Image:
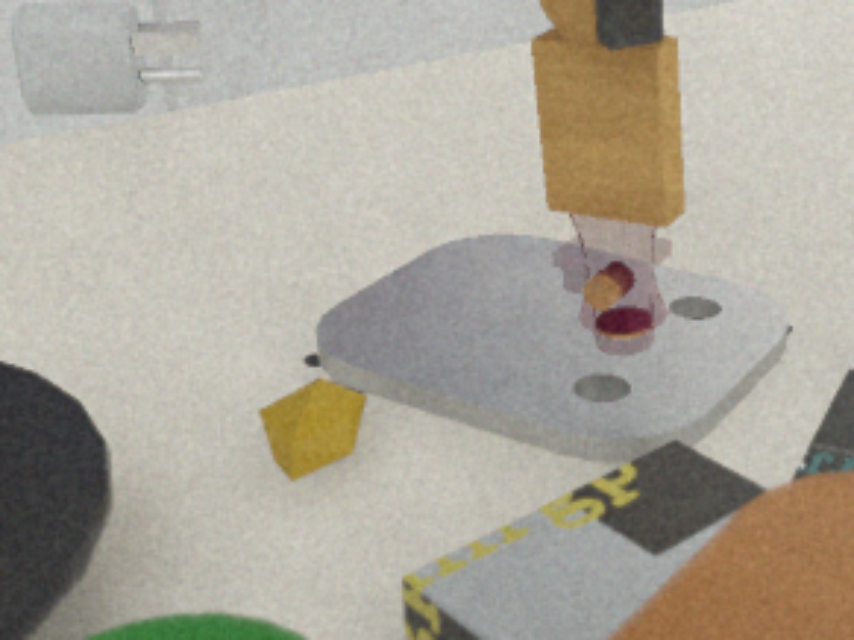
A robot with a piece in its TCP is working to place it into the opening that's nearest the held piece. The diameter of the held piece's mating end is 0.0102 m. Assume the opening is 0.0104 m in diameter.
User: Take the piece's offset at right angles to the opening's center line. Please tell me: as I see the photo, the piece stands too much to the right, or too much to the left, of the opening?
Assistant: Too much to the right
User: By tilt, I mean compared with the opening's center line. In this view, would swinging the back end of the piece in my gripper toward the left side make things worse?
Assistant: Yes
